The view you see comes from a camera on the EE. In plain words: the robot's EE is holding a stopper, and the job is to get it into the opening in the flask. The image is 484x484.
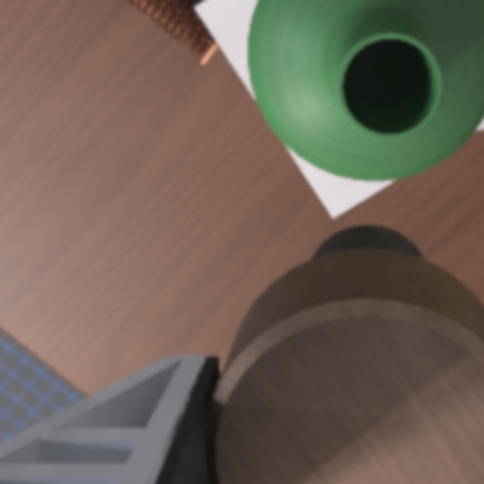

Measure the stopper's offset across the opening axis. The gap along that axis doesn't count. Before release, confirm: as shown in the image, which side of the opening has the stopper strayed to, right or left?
Left
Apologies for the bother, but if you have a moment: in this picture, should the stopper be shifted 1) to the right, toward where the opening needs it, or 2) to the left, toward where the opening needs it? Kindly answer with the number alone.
1
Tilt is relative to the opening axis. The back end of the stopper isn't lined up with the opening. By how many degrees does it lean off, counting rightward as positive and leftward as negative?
-2°
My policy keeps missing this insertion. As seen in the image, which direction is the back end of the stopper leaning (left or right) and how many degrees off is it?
Left, 2 degrees
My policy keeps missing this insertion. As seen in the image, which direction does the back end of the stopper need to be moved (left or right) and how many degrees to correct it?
Right, 2 degrees
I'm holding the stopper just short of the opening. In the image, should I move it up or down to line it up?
up
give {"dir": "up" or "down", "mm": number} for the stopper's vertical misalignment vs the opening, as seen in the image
{"dir": "down", "mm": 14}
